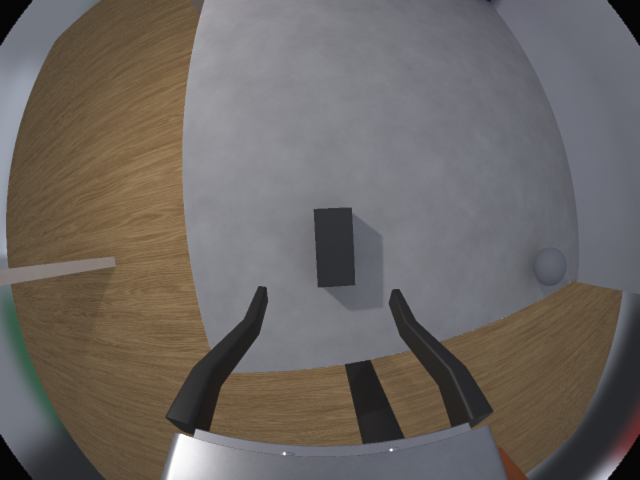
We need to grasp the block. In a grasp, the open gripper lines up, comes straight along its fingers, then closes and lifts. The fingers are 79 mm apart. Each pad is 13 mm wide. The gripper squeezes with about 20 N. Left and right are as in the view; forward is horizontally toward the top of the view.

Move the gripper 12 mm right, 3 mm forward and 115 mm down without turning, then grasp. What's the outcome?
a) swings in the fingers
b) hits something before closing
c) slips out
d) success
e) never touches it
d
